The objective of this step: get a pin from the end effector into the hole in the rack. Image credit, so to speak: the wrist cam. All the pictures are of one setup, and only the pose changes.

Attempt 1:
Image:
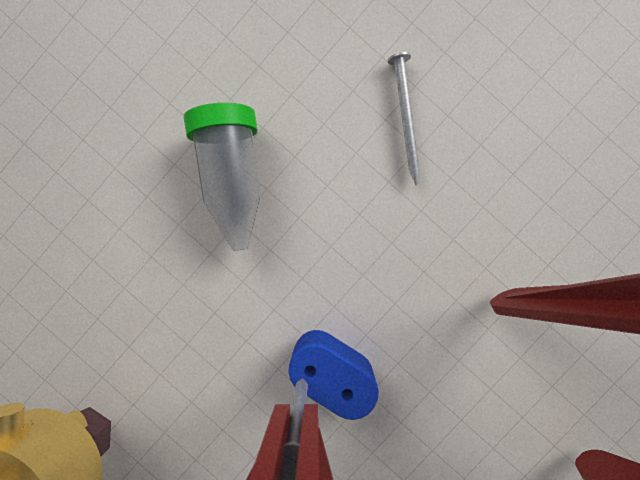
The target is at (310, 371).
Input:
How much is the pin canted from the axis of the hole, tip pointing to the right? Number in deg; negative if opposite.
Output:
-1
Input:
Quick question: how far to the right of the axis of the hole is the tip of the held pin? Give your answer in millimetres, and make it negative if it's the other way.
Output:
-2.9
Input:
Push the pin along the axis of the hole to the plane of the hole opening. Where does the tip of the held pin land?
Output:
(302, 377)
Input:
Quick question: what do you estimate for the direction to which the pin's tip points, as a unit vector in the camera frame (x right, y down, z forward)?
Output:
[0.00, 0.00, 1.00]
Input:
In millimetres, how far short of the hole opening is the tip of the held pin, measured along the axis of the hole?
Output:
1.5 mm

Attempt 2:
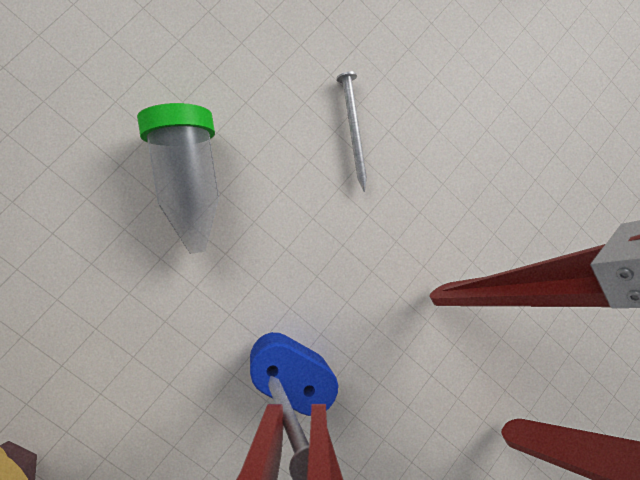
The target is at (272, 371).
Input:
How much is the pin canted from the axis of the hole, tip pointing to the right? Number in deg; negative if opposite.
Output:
-5
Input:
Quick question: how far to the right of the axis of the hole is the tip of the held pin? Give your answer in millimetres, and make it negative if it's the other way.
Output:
-1.1
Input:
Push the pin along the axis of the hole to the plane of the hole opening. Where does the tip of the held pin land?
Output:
(270, 373)
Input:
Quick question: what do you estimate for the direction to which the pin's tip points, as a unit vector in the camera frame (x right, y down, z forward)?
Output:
[-0.30, -0.05, 0.95]
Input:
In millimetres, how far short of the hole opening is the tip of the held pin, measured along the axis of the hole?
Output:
4.5 mm

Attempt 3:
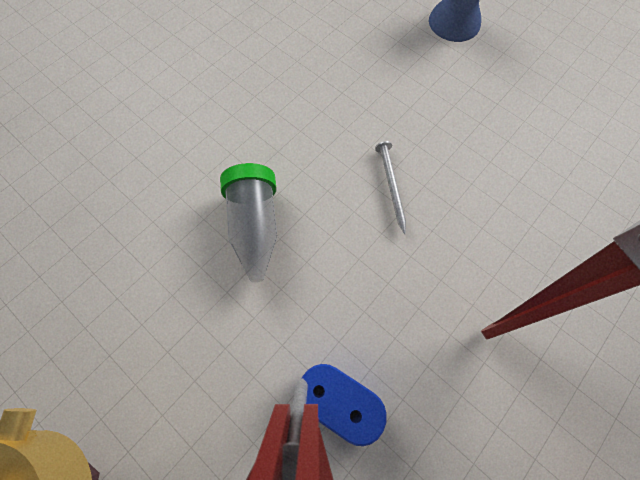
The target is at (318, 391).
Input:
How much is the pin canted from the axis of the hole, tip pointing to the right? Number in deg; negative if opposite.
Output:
0
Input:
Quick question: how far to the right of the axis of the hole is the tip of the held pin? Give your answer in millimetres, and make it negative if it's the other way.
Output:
-7.5
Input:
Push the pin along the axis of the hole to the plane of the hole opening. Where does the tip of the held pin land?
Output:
(303, 378)
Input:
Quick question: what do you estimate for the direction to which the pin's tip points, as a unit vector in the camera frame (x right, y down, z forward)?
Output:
[0.00, 0.00, 1.00]
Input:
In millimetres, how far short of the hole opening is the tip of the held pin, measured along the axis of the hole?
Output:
Hard to tell when looking along the axis: about 0 to 14 mm. A side view would help.

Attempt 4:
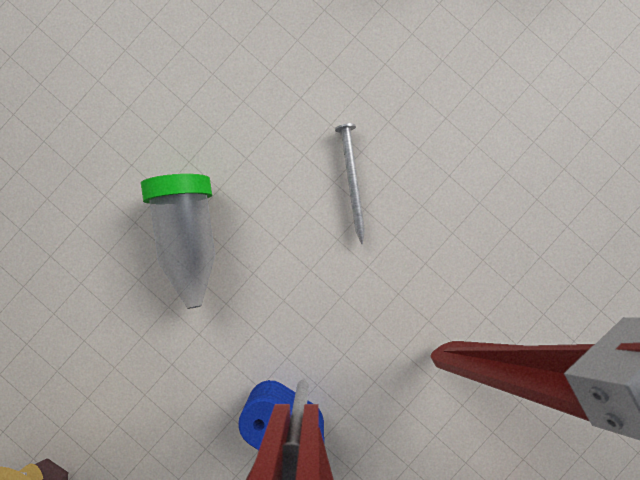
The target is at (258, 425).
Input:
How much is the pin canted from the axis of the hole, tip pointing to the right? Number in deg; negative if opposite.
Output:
1
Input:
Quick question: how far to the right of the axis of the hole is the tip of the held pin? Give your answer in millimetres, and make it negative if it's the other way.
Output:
15.6
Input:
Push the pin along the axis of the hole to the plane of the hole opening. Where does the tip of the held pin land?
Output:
(304, 371)
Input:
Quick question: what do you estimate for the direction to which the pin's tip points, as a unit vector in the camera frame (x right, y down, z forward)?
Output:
[0.01, 0.00, 1.00]
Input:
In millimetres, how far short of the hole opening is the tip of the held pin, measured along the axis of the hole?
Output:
9.5 mm

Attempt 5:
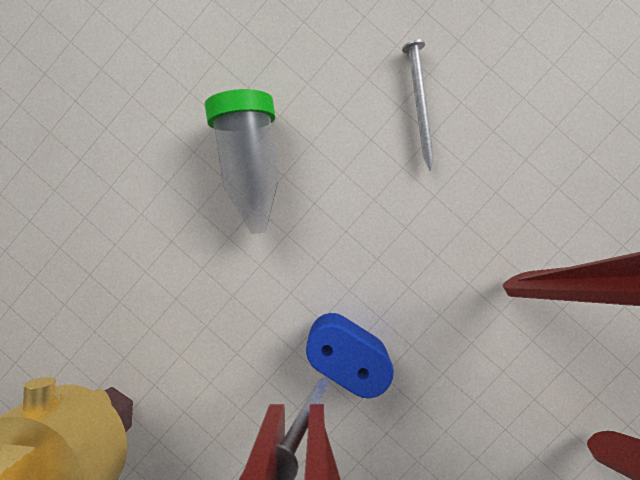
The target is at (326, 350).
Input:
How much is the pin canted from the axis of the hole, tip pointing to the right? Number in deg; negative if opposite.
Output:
11
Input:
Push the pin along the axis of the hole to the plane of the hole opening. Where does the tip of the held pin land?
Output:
(326, 370)
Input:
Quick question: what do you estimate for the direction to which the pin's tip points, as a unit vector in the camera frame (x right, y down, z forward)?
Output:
[0.23, -0.03, 0.97]
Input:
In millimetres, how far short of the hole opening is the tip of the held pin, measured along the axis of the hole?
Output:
7.6 mm
